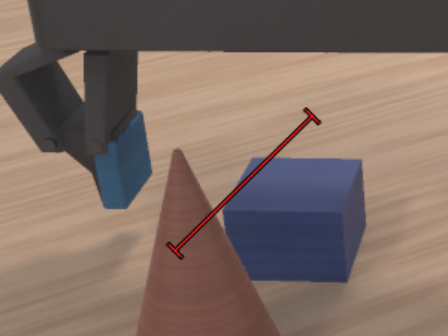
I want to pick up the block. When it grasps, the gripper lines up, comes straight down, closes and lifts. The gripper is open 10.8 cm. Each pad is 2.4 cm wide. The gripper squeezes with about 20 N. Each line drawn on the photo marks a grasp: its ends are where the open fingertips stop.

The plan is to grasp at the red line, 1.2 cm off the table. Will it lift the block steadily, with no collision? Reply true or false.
false
